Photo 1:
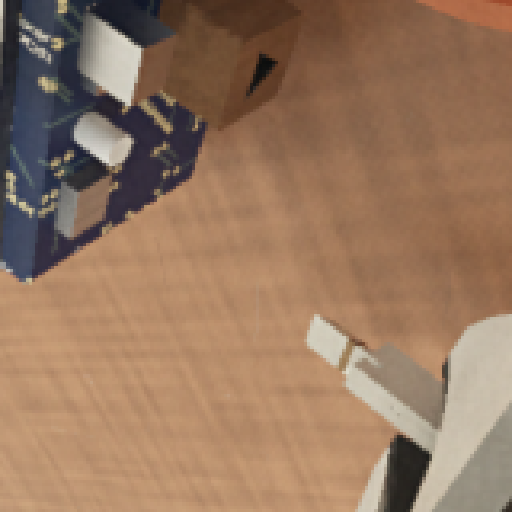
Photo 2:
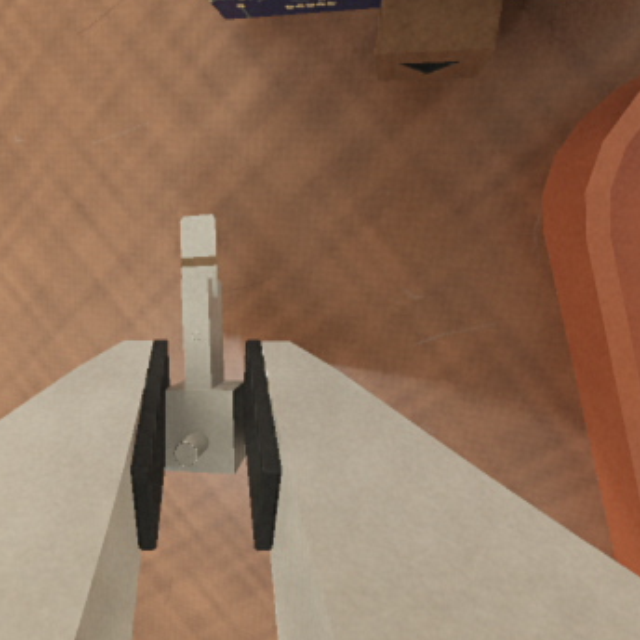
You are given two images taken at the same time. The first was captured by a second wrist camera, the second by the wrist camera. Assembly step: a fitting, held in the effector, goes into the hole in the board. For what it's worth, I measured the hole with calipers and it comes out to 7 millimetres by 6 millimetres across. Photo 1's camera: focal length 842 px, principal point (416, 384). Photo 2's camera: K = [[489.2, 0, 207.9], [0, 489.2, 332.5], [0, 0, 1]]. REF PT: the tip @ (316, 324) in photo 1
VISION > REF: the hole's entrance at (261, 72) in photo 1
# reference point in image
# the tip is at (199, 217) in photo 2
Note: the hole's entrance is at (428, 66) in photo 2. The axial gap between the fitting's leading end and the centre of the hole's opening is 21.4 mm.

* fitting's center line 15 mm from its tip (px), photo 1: (389, 380)
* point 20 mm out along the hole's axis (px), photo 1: (387, 162)
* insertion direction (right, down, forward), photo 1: [-0.81, -0.58, 0.01]
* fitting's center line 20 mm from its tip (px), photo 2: (204, 337)
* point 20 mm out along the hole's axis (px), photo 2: (405, 220)
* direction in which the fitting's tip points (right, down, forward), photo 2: [-0.03, -1.00, -0.04]
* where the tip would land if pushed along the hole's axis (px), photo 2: (205, 75)
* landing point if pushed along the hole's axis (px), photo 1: (205, 244)

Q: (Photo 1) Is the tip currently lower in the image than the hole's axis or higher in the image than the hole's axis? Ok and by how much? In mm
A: 24.3 mm lower

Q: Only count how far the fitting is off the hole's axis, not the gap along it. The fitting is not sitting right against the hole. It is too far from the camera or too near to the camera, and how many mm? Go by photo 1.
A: Too far from the camera, by 20.7 mm.

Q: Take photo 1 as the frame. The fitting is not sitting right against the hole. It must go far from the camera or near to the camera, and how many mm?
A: Near to the camera, by 20.7 mm.

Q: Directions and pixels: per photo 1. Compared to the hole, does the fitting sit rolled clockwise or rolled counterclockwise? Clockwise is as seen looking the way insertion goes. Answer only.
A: clockwise

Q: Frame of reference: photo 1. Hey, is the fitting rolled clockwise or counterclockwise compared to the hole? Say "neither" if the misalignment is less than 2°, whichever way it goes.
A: clockwise

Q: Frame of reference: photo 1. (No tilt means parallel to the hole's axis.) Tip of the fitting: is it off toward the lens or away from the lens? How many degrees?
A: Away from the lens, 14.1°

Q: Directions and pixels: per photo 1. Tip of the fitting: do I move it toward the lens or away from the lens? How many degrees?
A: Toward the lens, 14.1°

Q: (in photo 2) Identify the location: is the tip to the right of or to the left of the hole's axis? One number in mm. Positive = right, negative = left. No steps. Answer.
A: -31.4
